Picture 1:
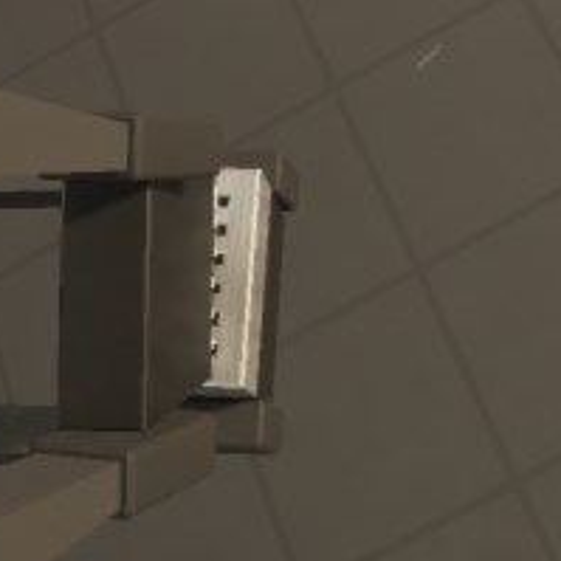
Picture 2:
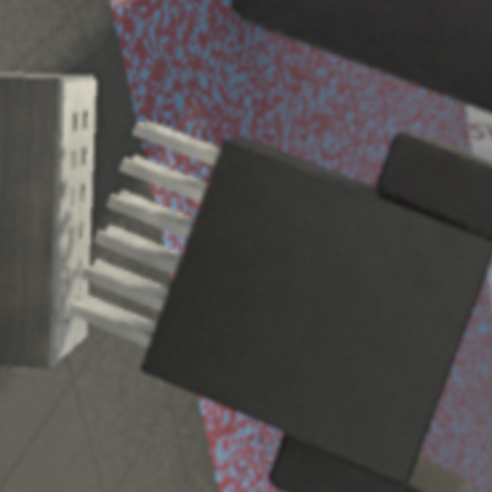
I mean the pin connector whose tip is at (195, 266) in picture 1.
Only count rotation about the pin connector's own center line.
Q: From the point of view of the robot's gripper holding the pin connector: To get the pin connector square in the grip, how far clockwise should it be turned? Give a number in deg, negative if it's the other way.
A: 0
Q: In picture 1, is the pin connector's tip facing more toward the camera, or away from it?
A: Away
